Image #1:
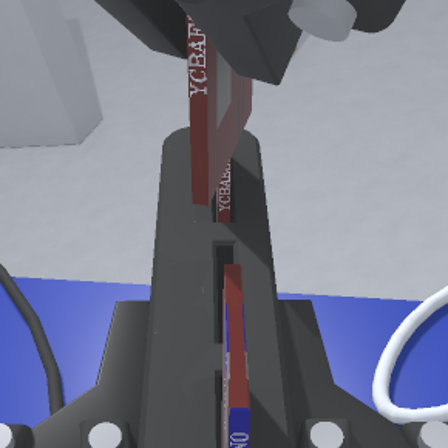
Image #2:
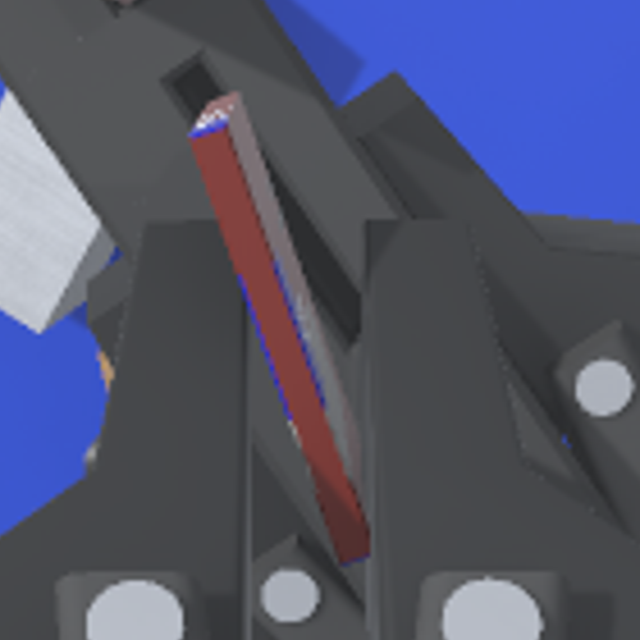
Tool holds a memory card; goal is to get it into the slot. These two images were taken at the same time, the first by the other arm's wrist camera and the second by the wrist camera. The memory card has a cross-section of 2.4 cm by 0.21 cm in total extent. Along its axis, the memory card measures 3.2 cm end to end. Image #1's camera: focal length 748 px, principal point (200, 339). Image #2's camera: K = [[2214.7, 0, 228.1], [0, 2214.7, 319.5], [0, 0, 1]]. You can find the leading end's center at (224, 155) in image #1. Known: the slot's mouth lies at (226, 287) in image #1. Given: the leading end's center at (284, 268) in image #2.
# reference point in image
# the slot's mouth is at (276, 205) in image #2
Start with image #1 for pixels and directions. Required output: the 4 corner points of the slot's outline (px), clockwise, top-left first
(216, 242), (233, 242), (238, 340), (218, 340)

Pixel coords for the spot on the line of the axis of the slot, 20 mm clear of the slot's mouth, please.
(228, 175)

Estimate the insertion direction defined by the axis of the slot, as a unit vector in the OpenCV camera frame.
[0.01, 0.74, 0.67]

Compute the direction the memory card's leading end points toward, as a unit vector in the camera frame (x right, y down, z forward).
[0.02, 0.71, 0.71]

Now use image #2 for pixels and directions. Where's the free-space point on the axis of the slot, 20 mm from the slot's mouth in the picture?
(269, 221)

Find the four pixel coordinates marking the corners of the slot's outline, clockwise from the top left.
(169, 82), (200, 60), (382, 326), (351, 347)

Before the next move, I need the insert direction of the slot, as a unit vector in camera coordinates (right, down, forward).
[0.04, -0.11, 0.99]

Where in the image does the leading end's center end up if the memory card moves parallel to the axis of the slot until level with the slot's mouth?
(290, 241)

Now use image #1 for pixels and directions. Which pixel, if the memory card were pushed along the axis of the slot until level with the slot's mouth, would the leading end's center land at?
(222, 299)

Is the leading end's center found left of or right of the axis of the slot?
left

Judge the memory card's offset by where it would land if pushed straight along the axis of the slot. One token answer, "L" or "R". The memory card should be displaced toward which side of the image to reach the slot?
R

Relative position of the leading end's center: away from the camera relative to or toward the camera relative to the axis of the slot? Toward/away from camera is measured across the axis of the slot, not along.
toward

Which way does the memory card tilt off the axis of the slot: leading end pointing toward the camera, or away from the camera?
away

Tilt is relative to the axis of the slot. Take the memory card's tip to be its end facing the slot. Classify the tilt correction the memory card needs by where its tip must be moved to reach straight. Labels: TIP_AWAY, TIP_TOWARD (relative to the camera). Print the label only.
TIP_TOWARD

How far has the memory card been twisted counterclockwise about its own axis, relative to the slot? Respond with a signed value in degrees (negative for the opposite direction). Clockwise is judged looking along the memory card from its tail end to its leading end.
-15

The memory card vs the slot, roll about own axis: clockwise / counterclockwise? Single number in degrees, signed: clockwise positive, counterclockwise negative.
+15

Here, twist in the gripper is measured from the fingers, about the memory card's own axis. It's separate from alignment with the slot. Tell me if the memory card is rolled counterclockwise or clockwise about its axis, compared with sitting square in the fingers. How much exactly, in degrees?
counterclockwise, 19°
